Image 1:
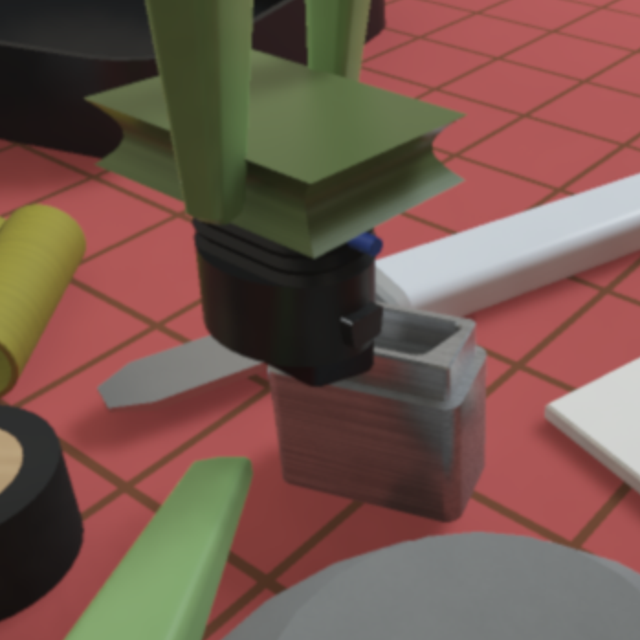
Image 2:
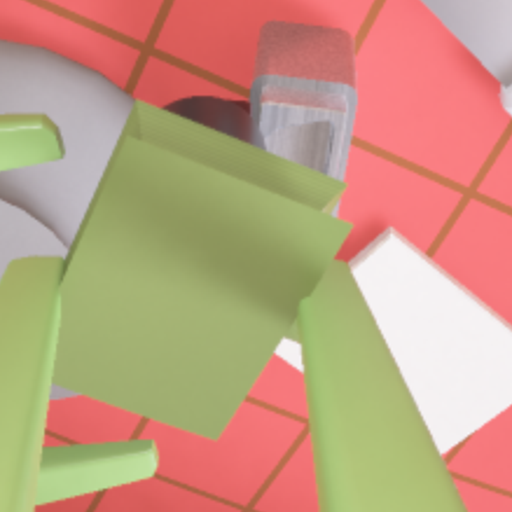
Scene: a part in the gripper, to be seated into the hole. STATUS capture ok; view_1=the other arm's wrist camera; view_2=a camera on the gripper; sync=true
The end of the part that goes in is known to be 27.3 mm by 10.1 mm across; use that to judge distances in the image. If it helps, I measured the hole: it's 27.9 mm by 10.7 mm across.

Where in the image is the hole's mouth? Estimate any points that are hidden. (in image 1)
(375, 326)

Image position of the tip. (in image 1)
(291, 352)

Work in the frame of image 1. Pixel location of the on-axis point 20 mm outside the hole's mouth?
(369, 225)

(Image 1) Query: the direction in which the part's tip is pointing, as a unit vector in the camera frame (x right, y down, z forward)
[-0.04, 0.86, 0.51]

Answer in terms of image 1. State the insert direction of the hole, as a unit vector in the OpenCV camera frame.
[-0.01, 0.83, 0.56]

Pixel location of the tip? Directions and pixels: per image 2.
(194, 155)

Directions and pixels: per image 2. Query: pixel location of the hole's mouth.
(292, 188)

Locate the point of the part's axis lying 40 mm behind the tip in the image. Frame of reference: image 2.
(177, 300)

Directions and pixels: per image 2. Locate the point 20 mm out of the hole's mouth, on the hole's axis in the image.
(287, 251)

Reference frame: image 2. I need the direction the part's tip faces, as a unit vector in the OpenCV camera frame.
[0.09, -0.45, 0.89]

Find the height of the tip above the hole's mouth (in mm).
4.9 mm

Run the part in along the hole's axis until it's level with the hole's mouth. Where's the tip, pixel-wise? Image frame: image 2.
(197, 141)

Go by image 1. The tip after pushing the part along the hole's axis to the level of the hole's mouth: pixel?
(294, 376)

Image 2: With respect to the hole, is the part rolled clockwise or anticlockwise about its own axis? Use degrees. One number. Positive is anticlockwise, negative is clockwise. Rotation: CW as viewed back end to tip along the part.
-18

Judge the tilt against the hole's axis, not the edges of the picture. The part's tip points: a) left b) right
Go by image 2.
a

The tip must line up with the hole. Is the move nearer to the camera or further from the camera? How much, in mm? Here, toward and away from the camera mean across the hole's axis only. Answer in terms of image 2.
further, 6.6 mm

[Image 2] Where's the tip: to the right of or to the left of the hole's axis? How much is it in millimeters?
left, 17.6 mm

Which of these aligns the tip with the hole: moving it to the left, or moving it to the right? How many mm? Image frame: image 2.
right, 17.6 mm

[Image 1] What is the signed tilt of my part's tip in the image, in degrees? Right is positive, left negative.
-3°

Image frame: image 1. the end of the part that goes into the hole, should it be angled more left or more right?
right
